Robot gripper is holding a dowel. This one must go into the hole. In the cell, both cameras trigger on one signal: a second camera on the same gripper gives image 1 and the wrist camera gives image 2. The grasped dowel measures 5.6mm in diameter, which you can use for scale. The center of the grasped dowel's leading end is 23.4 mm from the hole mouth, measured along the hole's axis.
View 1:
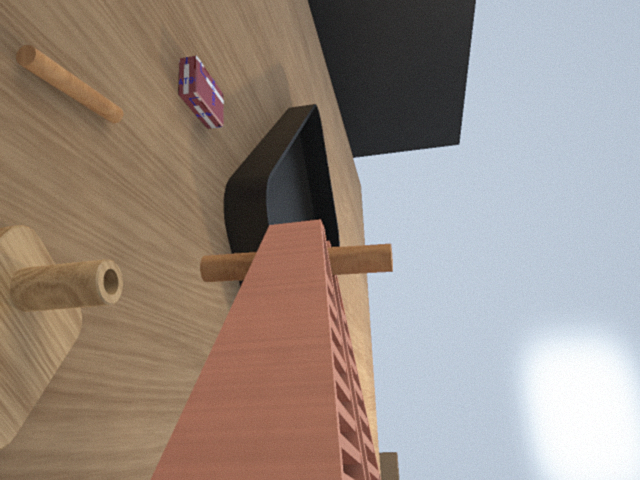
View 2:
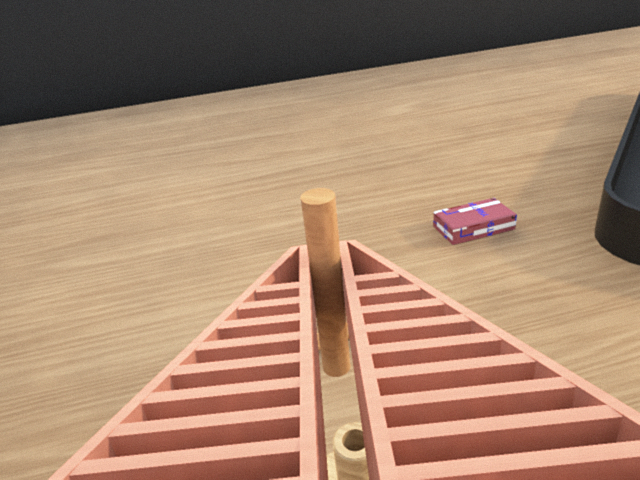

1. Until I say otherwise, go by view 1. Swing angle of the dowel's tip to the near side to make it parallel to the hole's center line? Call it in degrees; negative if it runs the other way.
1

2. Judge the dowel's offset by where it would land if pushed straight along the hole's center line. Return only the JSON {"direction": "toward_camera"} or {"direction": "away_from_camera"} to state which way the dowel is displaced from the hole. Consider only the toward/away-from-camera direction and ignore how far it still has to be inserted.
{"direction": "toward_camera"}

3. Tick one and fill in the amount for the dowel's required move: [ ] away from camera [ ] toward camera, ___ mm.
Away from camera, 2.2 mm

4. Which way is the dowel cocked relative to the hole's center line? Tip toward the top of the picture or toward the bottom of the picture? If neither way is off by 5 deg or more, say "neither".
neither
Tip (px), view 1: (205, 268)
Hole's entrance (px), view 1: (111, 281)
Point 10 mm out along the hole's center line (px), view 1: (152, 278)
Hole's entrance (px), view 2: (355, 440)
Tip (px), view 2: (336, 366)
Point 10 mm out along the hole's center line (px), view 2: (352, 409)
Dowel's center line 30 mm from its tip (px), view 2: (323, 243)
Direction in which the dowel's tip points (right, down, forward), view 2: [0.09, 0.84, 0.54]
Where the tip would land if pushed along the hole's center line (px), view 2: (344, 441)
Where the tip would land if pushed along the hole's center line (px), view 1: (105, 278)
